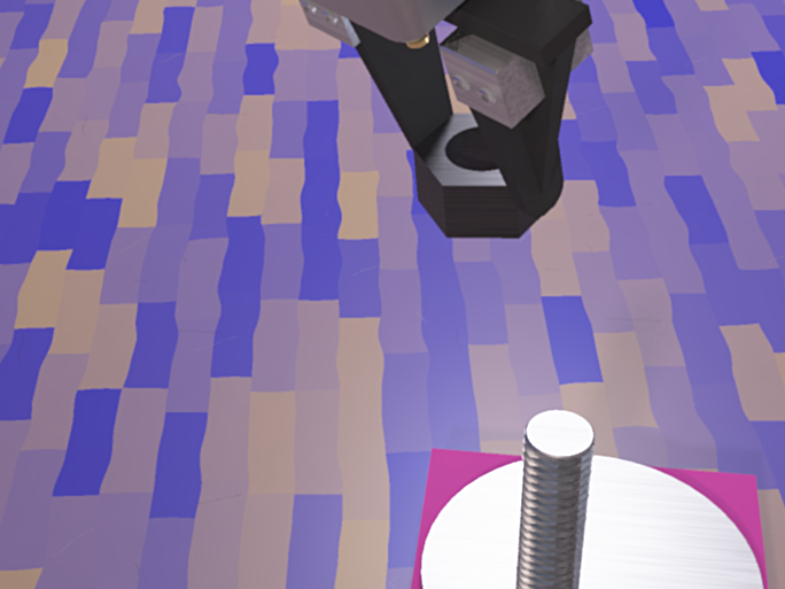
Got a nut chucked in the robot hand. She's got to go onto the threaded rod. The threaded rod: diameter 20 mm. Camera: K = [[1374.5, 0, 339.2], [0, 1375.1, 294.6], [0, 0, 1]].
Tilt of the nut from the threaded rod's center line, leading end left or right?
right

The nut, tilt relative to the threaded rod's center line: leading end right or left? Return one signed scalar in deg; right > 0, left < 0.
4

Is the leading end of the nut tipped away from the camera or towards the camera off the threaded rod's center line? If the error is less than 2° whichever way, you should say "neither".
away

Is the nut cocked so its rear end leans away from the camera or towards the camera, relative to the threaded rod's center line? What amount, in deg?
4° towards

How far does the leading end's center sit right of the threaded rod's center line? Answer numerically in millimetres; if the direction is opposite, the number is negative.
-23.1

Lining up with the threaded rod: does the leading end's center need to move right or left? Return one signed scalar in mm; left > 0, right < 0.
-23.1

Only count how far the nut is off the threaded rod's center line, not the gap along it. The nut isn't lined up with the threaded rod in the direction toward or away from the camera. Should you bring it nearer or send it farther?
Nearer

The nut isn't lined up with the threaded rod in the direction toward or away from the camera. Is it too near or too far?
Too far
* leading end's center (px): [487, 201]
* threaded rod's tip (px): [559, 432]
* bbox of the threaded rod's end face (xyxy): [527, 410, 592, 455]
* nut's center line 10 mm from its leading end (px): [485, 170]
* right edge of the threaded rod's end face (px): [592, 435]
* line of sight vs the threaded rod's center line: 47°
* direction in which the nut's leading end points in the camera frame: [0.11, 0.75, 0.65]
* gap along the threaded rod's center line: 62.3 mm
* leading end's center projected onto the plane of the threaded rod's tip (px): [480, 379]
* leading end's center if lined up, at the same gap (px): [575, 250]
